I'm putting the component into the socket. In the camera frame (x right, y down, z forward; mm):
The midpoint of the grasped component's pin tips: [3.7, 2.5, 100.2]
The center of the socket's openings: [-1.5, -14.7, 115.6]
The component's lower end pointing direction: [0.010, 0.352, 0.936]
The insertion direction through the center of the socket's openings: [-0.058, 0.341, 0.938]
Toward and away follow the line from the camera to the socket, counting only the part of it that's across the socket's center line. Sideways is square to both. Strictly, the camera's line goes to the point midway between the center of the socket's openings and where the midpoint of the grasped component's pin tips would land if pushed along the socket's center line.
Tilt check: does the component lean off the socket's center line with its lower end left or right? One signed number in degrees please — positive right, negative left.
+3.9
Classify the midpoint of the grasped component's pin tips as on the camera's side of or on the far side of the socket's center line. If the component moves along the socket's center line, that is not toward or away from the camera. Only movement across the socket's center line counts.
camera's side
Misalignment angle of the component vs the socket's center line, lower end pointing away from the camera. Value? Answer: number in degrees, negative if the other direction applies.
0.0
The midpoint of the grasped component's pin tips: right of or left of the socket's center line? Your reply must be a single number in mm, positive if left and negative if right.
-8.0
